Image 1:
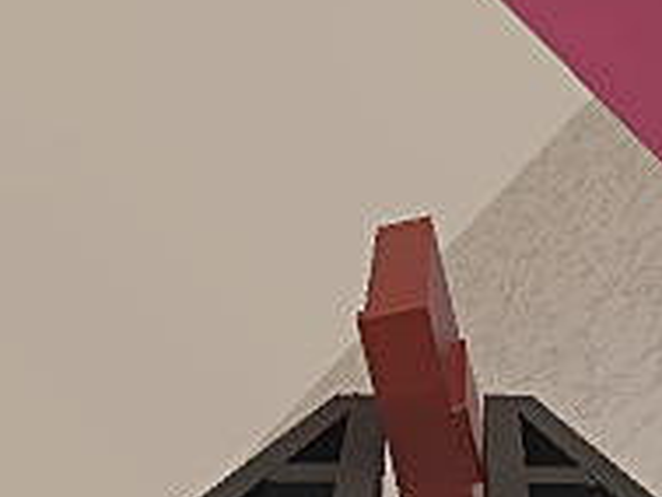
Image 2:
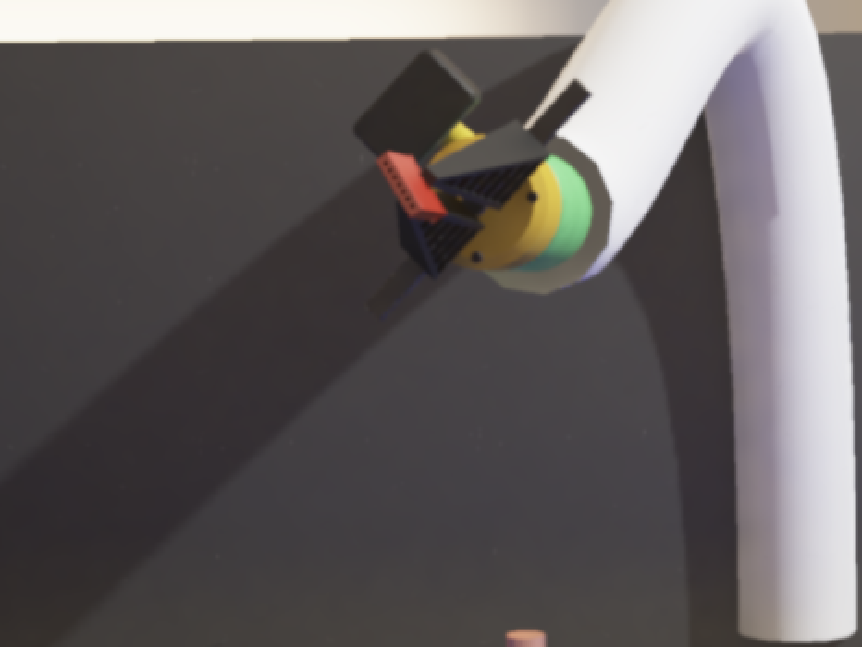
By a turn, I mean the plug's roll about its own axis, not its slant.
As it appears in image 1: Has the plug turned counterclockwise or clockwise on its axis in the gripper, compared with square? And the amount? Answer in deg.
13 degrees counterclockwise
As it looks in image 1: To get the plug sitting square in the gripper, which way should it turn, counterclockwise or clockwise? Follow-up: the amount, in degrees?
13 degrees clockwise
